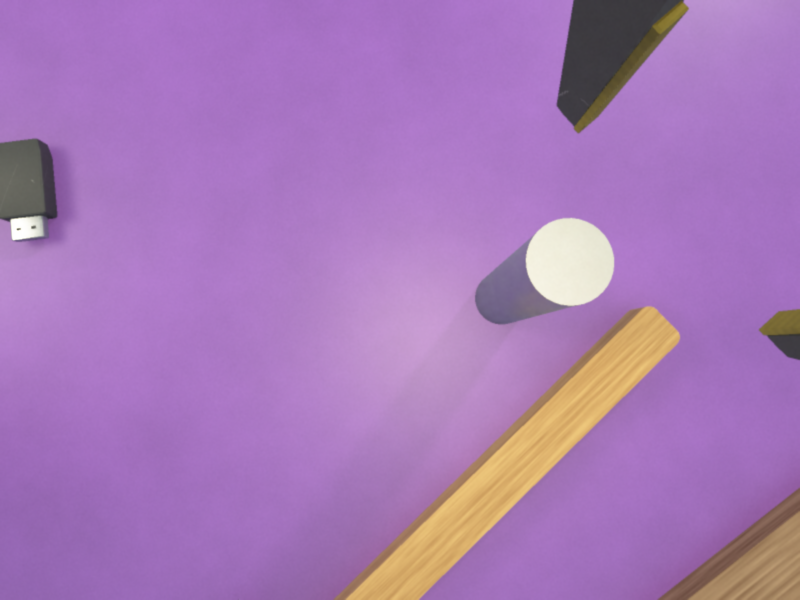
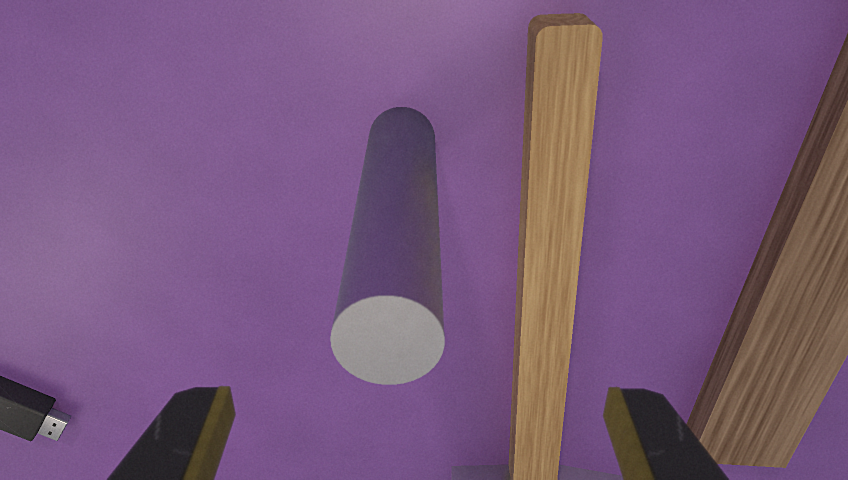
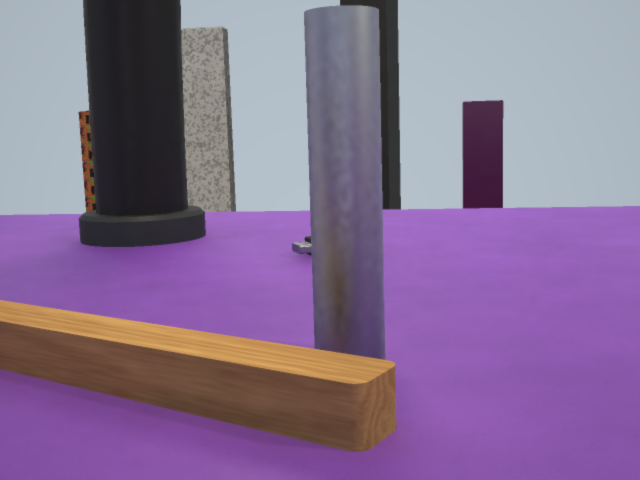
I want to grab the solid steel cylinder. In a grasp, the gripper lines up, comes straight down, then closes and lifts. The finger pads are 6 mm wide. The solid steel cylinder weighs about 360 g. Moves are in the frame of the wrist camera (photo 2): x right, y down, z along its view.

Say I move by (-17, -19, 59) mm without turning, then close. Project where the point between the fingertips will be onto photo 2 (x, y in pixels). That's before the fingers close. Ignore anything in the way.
(352, 259)

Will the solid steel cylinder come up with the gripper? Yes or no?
Yes
